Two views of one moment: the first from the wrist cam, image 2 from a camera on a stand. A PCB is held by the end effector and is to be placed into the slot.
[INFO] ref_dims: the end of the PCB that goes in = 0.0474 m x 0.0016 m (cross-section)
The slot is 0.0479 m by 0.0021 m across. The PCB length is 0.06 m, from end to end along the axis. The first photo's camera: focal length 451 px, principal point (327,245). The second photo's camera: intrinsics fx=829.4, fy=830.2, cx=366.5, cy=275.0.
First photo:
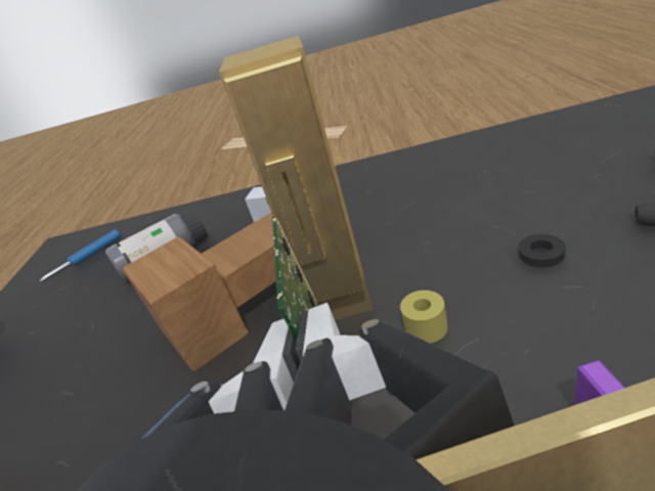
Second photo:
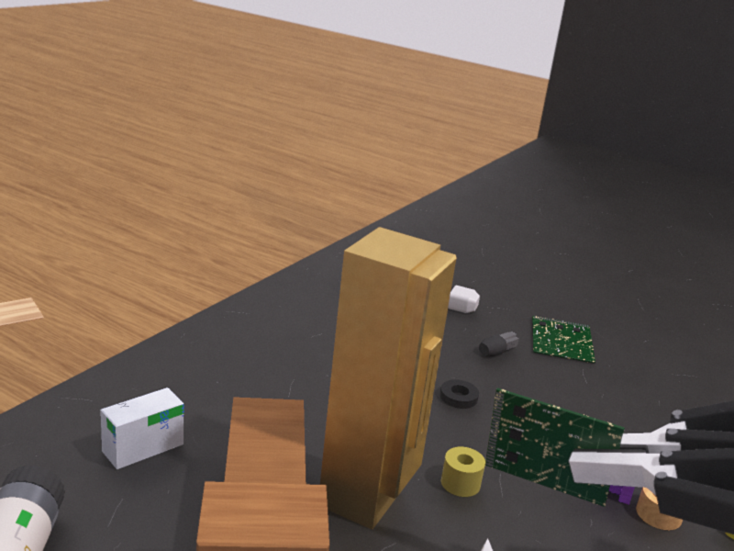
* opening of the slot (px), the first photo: (297,214)
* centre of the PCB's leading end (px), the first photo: (295,261)
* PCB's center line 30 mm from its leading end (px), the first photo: (301,303)
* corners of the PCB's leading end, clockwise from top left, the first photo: (272,217), (276,216), (315,300), (312,301)
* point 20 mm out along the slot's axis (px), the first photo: (300,235)
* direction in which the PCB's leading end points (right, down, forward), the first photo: [-0.13, -0.50, 0.86]
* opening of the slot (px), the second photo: (428,394)
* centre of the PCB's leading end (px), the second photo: (490,427)
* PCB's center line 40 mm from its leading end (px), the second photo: (571,454)
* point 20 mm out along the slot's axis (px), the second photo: (464,408)
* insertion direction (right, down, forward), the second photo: [-0.89, -0.28, 0.37]
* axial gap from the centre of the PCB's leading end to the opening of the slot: 35.7 mm
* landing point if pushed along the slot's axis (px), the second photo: (424,402)
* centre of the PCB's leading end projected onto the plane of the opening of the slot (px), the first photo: (291,221)
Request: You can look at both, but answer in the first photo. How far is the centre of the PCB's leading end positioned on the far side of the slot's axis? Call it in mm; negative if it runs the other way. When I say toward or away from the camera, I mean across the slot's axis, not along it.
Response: 3.2
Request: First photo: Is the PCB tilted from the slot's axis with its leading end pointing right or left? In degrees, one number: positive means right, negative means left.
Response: -1
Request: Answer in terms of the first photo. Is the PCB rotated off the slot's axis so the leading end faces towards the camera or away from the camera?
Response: away
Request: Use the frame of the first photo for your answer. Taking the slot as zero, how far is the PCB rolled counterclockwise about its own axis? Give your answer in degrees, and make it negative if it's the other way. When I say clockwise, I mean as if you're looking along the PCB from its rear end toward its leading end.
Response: 5
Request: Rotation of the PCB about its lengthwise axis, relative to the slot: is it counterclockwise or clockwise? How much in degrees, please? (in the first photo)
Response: counterclockwise, 5 degrees
